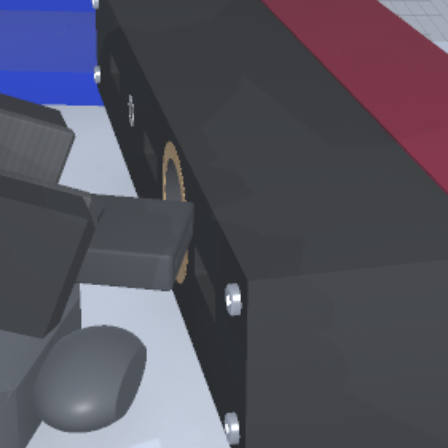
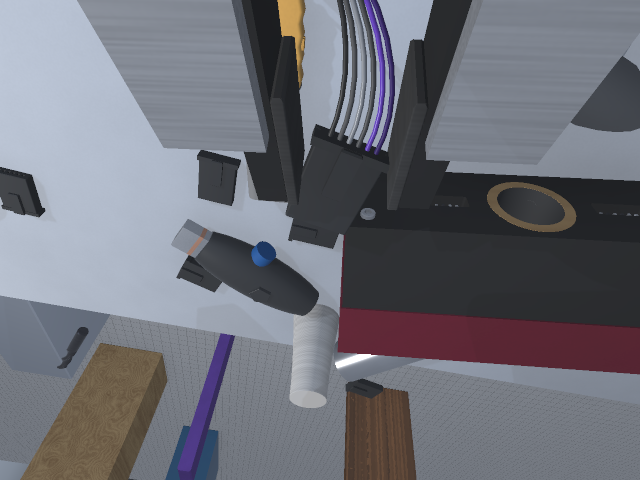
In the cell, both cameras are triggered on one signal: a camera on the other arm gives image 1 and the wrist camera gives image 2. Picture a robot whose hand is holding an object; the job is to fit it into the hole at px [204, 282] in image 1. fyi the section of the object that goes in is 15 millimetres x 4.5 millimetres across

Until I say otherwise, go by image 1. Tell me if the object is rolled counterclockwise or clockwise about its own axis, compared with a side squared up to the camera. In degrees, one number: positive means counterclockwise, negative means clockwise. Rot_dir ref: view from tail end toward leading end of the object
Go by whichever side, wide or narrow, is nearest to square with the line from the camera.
-27
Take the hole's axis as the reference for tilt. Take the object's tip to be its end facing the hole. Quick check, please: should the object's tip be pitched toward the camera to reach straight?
No
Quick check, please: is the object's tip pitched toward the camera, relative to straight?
Yes
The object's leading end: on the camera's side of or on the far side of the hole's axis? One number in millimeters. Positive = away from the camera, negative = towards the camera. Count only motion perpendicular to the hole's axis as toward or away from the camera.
-42.6
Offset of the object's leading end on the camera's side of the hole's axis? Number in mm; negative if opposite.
42.6
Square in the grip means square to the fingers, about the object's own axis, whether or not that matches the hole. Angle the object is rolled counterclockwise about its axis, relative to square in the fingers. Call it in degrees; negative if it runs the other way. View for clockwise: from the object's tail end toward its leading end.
0
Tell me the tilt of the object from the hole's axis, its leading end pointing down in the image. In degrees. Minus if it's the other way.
11
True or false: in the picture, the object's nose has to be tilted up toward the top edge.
True
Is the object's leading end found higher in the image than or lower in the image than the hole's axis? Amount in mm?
Higher, 5.1 mm
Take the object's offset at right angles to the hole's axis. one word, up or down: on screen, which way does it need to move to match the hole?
down
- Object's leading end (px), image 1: (183, 245)
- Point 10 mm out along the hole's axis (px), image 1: (139, 289)
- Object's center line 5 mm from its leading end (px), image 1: (141, 241)
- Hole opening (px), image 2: (441, 200)
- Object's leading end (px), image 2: (316, 220)
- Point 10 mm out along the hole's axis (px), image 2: (449, 171)
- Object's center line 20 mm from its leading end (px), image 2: (349, 151)
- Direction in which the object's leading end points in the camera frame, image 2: [-0.35, 0.66, 0.67]
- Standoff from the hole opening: 9.8 mm
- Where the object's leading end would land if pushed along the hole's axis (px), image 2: (316, 249)
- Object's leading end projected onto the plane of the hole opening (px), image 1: (264, 237)
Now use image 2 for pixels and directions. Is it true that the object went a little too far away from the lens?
No
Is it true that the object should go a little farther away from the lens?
Yes
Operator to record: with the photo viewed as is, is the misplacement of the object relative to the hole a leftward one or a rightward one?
Leftward
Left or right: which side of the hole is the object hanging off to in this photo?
left
